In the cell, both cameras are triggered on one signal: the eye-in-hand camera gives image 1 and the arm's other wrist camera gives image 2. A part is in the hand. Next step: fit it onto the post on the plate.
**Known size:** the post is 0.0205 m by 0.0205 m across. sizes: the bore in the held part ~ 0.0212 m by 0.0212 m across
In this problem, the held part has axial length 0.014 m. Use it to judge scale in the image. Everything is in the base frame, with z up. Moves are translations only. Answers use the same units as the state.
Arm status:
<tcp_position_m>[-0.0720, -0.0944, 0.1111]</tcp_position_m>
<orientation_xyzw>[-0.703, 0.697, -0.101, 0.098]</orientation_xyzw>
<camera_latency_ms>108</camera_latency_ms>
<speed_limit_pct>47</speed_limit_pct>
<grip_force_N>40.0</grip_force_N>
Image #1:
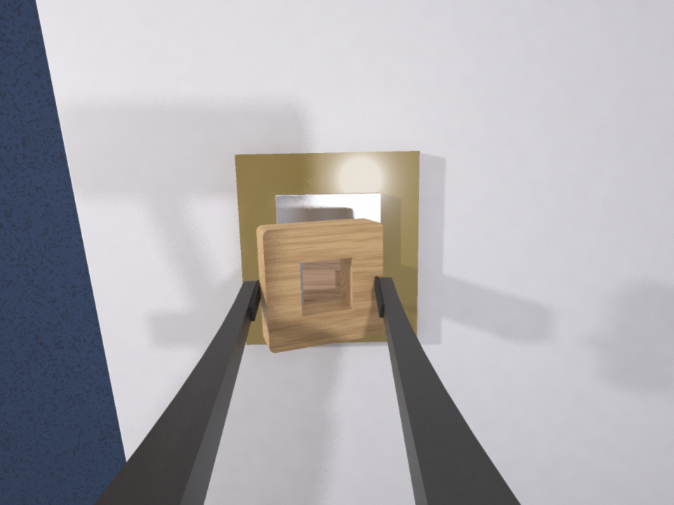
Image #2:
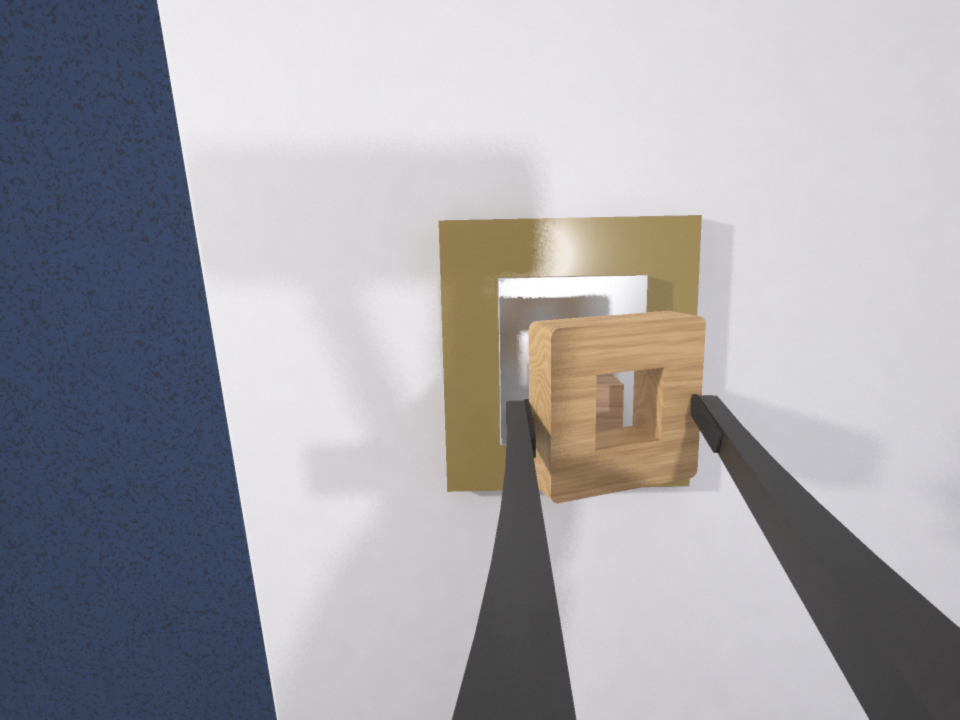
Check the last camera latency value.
108 ms
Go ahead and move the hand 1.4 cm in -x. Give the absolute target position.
[-0.0860, -0.0944, 0.1111]
